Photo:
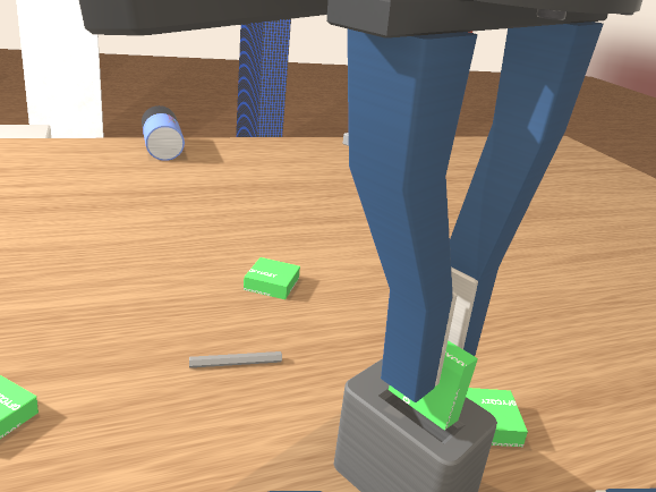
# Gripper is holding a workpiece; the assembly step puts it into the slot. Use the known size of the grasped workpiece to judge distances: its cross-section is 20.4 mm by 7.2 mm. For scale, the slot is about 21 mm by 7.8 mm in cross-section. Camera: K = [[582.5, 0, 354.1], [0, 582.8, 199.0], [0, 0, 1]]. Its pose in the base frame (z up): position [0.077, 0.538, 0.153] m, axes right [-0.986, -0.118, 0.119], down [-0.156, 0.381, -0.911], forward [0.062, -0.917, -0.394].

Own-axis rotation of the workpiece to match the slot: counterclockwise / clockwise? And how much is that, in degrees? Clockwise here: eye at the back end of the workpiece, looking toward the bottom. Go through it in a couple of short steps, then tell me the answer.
Across its bottom, its midline runs from (395,386) to (451,426)
Matched to the slot, that would run from (395,386) to (451,426)
So it's rolled about 0°
So: 0°
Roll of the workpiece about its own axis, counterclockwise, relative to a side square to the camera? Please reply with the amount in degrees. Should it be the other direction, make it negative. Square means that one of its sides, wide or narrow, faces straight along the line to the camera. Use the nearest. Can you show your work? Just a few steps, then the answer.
Across its bottom, its midline runs from (395,386) to (451,426)
Square to the camera, that would run from (388,393) to (456,418)
So it's rolled about 26° clockwise
So: -26
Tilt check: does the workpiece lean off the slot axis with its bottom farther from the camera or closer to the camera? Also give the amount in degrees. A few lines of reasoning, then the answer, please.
If it were straight, the workpiece would be seen about 49° from end-on
It's seen about 55° from end-on
Its back end leans 55 - 49 = 6° farther from the camera, so its bottom points closer to the camera
So: closer, 6°
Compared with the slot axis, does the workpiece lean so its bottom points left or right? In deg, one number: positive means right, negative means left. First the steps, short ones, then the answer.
Bottom at (422,405)
10 mm back along its center line: (430,376)
If it were straight, that would be at (428,378)
The difference has a component of 2.4 px right
At about 3.58 px/mm, that's 2.4 / 3.58 = 0.7 mm
Its back end leans asin(0.7 / 10) = 4° that way, so its bottom points left
So: -4
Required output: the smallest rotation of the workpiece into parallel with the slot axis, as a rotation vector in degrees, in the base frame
[-6, 5, 0]
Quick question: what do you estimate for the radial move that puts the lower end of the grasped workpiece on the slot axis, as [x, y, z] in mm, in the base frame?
[0.0, -0.2, 0.0]
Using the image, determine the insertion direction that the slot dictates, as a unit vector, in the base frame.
[0.00, 0.00, -1.00]
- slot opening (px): (421,409)
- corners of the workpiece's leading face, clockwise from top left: (388,390), (402,382), (457,421), (444,431)
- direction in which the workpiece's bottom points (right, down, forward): [-0.21, 0.93, 0.30]
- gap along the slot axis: 1.8 mm
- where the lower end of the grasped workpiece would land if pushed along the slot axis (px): (421,410)
